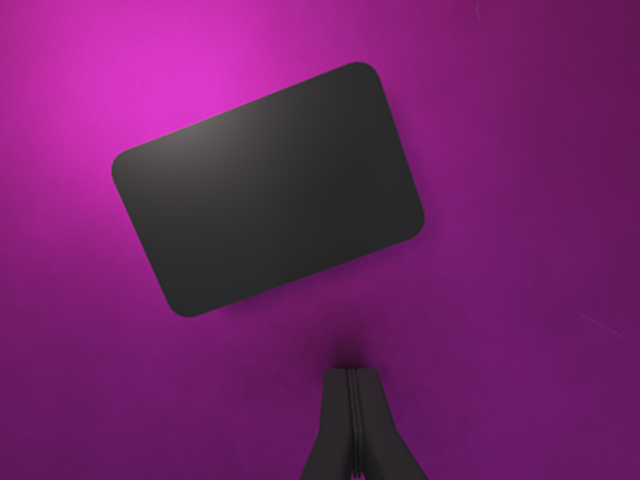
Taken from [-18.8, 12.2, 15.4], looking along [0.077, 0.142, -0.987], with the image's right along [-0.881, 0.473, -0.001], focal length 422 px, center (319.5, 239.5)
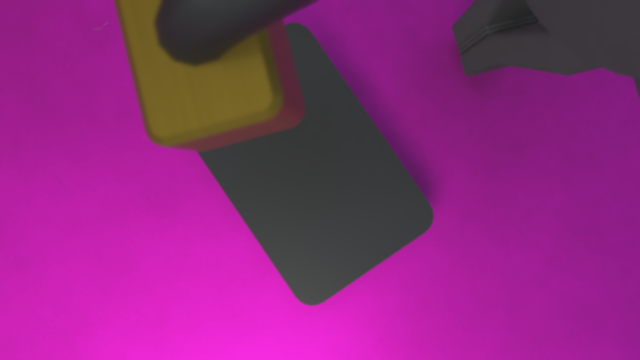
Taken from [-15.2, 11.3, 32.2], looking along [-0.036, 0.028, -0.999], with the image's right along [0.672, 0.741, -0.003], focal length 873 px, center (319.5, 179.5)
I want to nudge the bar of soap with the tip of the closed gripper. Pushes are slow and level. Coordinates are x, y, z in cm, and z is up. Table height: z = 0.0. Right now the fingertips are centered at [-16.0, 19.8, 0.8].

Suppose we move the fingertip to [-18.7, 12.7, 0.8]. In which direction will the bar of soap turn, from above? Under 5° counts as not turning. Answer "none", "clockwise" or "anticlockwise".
anticlockwise

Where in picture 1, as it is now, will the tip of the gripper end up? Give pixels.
[324, 186]

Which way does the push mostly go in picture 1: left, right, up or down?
up

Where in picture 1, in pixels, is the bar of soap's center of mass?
[273, 193]

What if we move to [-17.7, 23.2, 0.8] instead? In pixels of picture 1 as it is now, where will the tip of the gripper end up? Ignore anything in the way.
[429, 443]
